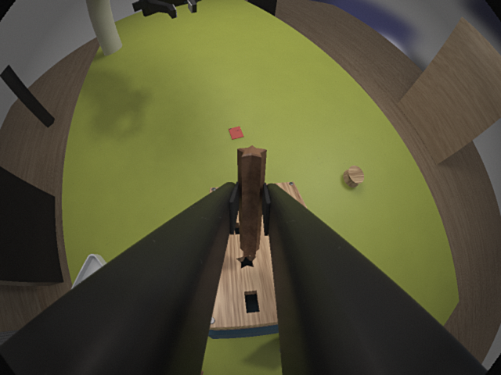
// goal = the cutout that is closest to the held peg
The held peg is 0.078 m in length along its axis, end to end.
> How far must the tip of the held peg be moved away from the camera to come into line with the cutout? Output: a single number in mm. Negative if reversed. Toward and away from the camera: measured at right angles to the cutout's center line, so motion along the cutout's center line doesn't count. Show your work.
Tip at (249, 251), cutout at (246, 260)
Gap along the axis ≈ 23.9 mm
Pushed straight in, it lands at (249, 267)
Its miss has a component of 7.0 px closer to the camera
Scale that way ≈ 1.01 px/mm
Offset = 7.0 / 1.01 = 6.9 mm
Answer: 6.9
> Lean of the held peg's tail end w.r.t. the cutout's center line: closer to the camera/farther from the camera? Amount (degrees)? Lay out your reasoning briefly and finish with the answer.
Tip at (249, 251)
50 mm back along its center line: (250, 197)
If it were straight, that would be at (248, 198)
The difference has a component of 1.3 px farther from the camera
At about 1.19 px/mm, that's 1.3 / 1.19 = 1.1 mm
Its tail end leans asin(1.1 / 50) = 1° that way, so its tip points closer to the camera
Answer: farther, 1 degree
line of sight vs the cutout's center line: 31 degrees
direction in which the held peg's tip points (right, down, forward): [-0.02, 0.82, 0.58]
